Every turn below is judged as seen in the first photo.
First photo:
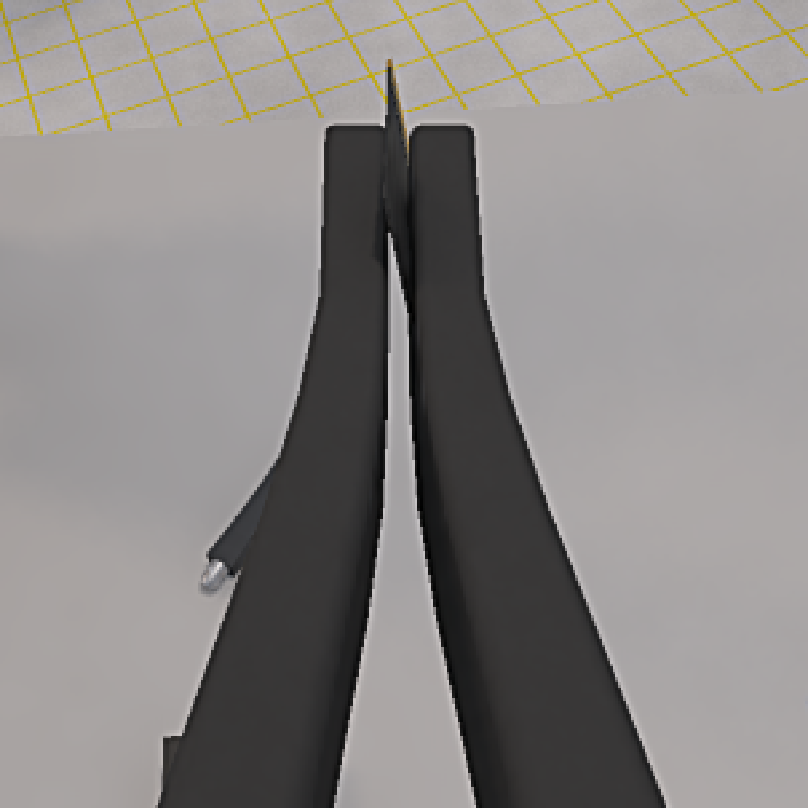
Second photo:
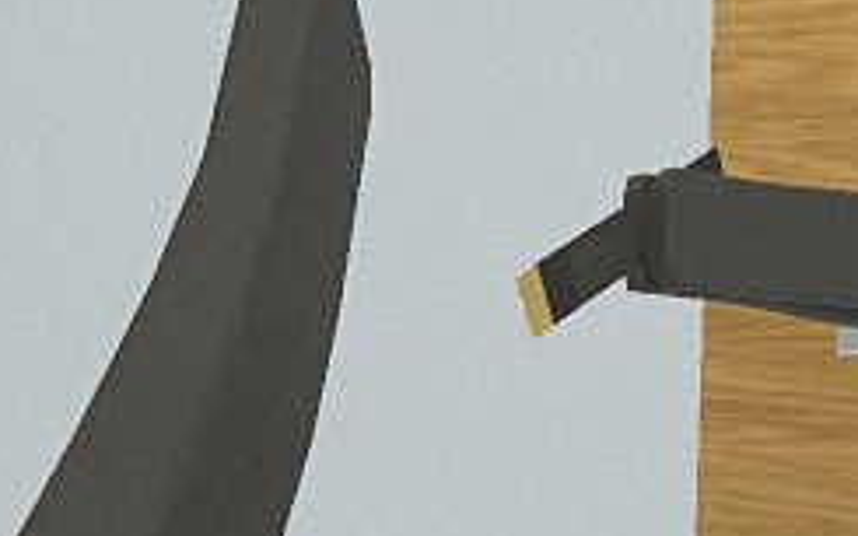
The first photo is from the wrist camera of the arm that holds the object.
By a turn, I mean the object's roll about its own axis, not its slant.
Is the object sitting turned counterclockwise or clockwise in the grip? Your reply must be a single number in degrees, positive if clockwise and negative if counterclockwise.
-12
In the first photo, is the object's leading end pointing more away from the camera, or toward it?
away
